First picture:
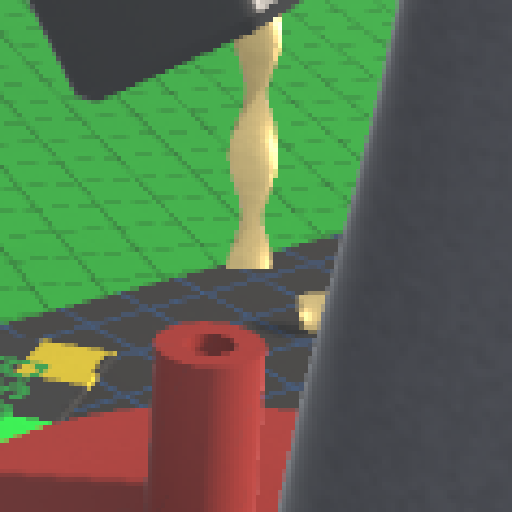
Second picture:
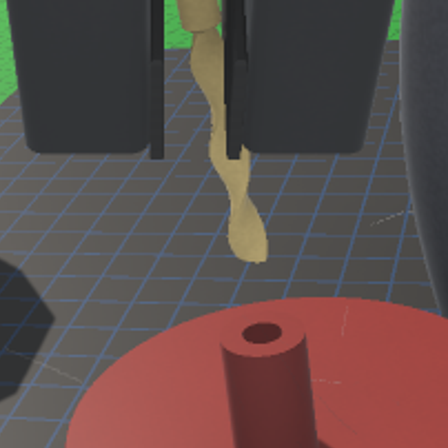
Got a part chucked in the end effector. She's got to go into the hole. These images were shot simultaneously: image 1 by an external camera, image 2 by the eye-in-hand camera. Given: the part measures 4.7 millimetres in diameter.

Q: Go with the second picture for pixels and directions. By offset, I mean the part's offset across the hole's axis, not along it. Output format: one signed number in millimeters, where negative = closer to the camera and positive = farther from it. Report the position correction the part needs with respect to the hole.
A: -3.7
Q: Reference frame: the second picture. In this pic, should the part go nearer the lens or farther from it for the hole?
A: Nearer
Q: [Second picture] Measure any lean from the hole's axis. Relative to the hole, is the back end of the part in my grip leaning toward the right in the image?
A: No
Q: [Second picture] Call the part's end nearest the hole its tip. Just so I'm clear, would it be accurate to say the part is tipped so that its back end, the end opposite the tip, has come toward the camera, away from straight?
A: Yes
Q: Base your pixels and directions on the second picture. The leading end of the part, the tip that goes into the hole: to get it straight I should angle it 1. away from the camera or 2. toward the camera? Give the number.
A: 2
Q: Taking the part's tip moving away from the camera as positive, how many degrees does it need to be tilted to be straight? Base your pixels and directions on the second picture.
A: -4°
